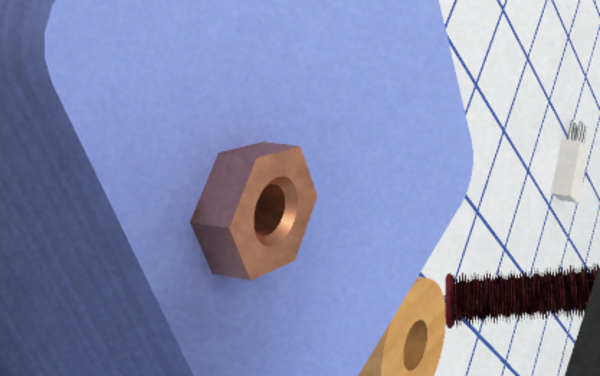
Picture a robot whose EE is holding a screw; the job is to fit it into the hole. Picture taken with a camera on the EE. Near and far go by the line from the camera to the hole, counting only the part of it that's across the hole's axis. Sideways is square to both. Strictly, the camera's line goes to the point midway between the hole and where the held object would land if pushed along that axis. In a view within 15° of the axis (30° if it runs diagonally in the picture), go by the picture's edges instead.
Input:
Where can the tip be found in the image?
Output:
(446, 300)
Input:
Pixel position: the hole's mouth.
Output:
(276, 211)
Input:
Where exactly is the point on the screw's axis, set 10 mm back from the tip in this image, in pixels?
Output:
(555, 292)
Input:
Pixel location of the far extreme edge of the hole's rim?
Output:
(291, 213)
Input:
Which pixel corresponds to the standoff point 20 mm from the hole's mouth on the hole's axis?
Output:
(427, 233)
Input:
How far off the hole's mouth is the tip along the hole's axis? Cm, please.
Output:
3.02 cm
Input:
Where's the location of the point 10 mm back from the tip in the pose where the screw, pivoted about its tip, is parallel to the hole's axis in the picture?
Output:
(547, 318)
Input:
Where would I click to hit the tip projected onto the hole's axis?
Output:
(512, 245)
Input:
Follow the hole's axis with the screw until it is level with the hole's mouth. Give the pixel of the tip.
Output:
(182, 255)
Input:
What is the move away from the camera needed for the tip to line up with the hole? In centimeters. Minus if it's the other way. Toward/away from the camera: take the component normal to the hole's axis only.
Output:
+1.35
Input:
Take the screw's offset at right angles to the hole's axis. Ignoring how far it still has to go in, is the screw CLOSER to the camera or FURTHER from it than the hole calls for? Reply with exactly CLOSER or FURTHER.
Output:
CLOSER
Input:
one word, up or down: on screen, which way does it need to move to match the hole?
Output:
up
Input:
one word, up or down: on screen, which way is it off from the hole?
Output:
down
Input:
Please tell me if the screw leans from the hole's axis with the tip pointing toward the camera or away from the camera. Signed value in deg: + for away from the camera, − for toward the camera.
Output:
-21.5
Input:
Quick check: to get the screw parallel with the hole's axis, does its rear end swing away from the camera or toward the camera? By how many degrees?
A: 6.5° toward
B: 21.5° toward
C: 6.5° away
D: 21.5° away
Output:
B
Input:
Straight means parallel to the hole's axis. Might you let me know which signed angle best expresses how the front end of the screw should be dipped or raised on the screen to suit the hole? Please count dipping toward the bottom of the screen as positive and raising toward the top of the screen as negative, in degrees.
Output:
-12.4°
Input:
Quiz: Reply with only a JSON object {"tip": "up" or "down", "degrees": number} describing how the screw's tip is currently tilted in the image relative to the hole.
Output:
{"tip": "down", "degrees": 12.4}
